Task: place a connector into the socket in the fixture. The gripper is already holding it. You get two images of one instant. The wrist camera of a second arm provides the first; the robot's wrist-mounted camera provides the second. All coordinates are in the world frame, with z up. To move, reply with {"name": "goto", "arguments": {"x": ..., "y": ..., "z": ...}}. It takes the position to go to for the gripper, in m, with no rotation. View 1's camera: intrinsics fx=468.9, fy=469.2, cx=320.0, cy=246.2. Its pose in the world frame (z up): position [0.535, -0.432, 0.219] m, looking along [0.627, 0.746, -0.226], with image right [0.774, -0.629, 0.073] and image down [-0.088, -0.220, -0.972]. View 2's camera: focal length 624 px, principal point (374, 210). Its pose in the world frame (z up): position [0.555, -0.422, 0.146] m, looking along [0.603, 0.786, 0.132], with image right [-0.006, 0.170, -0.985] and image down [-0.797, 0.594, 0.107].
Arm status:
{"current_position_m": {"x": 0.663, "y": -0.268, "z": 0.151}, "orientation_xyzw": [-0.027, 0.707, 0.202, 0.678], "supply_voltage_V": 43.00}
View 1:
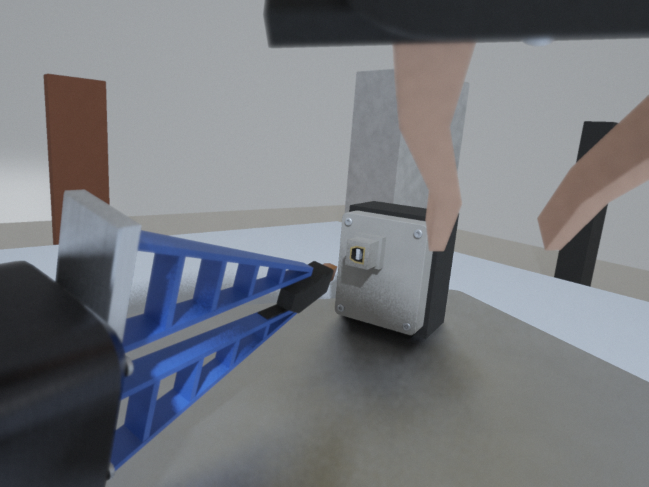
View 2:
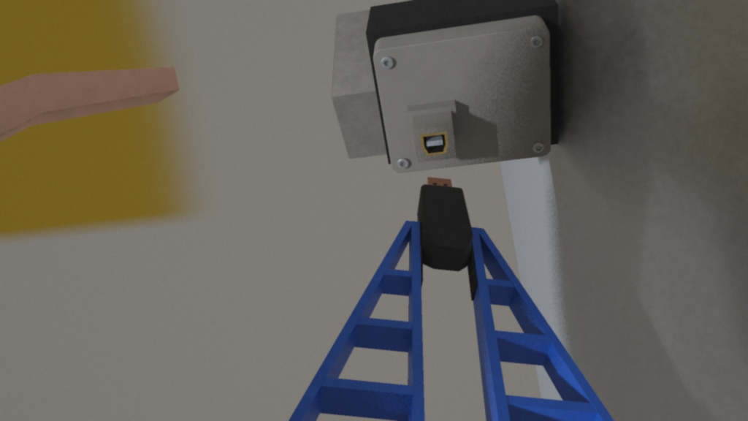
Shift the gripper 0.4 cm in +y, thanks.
{"name": "goto", "arguments": {"x": 0.663, "y": -0.264, "z": 0.151}}
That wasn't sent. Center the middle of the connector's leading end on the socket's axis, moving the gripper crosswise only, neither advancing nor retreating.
{"name": "goto", "arguments": {"x": 0.661, "y": -0.263, "z": 0.151}}
